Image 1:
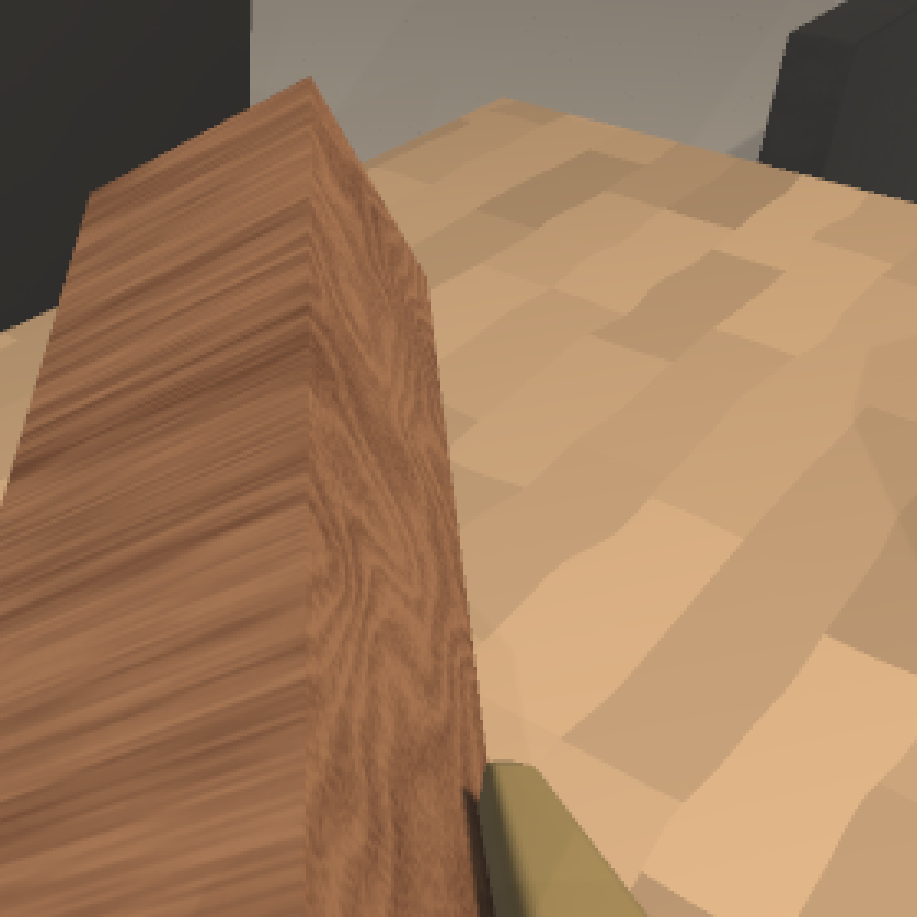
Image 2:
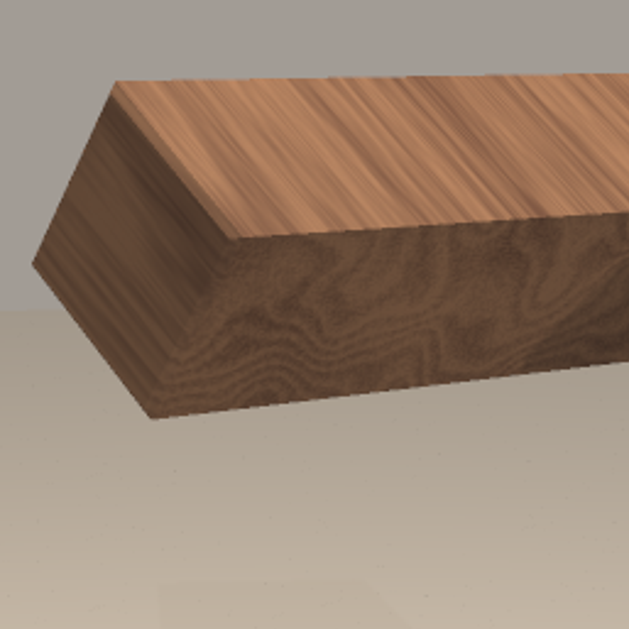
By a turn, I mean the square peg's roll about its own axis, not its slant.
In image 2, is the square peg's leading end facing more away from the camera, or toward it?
Toward
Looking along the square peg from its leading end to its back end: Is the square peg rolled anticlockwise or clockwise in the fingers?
Clockwise
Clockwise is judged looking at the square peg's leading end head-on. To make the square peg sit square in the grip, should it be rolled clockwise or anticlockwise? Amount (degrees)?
31° anticlockwise
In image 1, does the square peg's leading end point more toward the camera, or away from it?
Away
